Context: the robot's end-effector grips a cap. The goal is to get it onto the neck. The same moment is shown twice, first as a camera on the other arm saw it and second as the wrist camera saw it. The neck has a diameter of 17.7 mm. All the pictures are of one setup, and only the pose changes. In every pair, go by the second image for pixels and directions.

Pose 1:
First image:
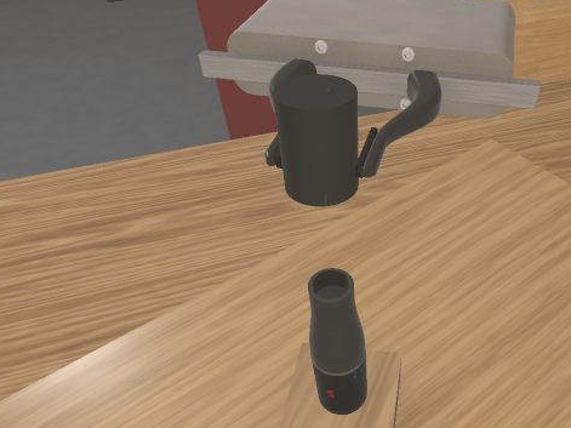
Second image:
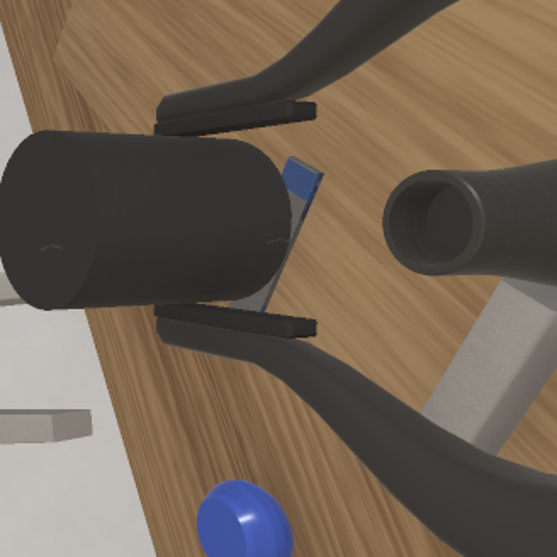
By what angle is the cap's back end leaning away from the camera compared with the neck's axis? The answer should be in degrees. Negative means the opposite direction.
-5
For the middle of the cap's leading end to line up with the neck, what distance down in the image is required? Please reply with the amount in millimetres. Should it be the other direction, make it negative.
0
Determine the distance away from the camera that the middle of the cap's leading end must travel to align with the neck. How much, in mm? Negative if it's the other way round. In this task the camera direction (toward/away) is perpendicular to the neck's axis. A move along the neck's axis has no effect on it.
3
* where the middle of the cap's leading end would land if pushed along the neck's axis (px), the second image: (449, 220)

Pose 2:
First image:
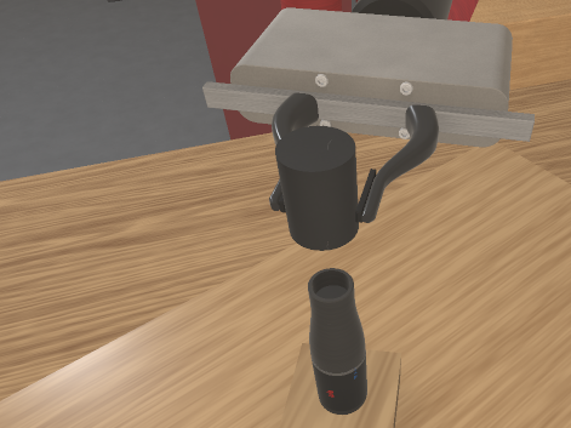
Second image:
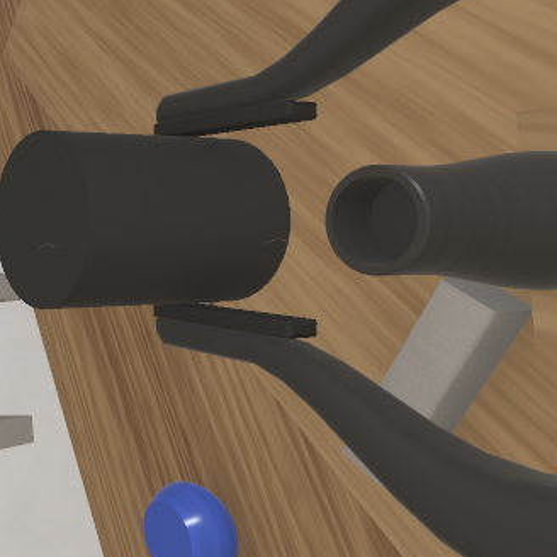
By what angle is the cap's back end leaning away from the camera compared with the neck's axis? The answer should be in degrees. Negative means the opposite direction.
0
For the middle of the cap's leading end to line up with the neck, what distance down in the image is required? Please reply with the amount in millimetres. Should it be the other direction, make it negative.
0
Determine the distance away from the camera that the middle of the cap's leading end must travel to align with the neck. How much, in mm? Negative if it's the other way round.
0
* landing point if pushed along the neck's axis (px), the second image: (372, 220)

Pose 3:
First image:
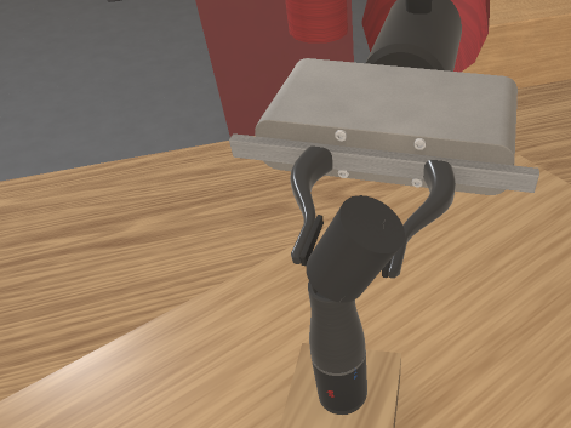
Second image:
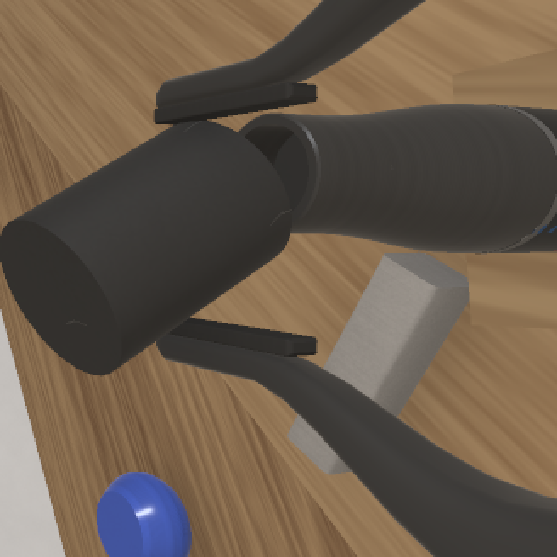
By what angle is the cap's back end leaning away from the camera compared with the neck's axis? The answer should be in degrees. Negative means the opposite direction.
-2
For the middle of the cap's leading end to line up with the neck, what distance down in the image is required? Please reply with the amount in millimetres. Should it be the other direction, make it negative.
-3
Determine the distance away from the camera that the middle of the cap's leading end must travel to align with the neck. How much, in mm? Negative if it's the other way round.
-1
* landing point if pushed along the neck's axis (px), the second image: (258, 193)
